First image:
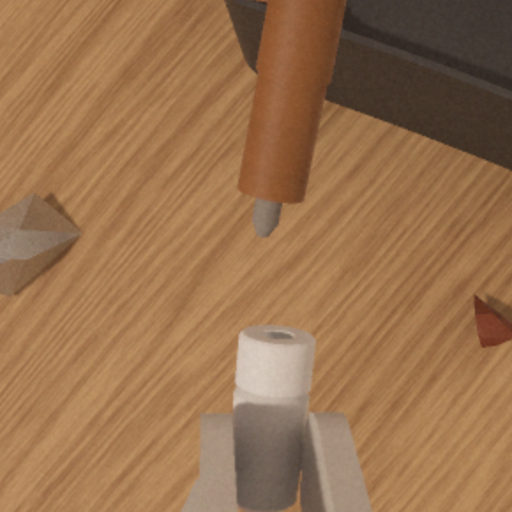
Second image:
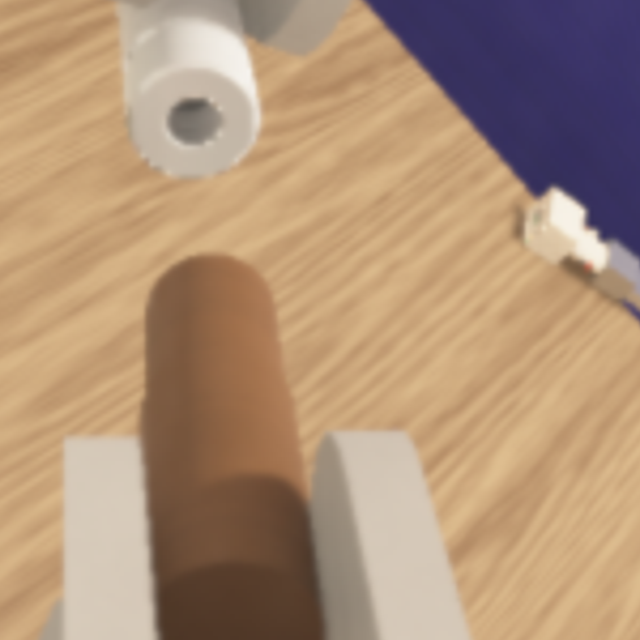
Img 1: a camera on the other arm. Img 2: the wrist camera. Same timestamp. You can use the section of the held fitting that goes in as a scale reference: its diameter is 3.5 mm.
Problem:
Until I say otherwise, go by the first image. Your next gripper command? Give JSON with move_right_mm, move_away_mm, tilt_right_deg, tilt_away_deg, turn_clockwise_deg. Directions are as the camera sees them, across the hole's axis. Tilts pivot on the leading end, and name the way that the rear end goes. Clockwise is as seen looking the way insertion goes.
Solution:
{"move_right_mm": 3.2, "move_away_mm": -5.4, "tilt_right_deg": -6, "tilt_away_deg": 7, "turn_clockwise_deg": 0}
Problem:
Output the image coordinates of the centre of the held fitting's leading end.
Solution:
(262, 235)
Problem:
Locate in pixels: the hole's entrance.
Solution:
(278, 334)
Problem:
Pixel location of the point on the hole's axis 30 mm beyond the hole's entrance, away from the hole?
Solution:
(299, 96)
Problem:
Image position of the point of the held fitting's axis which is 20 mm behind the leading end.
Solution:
(291, 85)
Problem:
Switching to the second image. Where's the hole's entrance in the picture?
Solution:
(193, 123)
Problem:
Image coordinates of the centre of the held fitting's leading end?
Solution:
(208, 279)
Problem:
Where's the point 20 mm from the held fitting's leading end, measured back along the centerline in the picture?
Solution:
(217, 409)
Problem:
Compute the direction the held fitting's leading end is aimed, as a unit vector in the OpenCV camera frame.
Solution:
[0.06, -0.38, 0.92]
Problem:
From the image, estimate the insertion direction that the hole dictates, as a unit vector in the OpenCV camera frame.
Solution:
[0.02, -0.51, 0.86]
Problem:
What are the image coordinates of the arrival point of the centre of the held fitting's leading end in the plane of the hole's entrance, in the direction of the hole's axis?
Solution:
(197, 197)
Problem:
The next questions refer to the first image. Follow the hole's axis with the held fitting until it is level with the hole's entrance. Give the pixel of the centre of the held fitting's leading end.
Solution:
(254, 321)
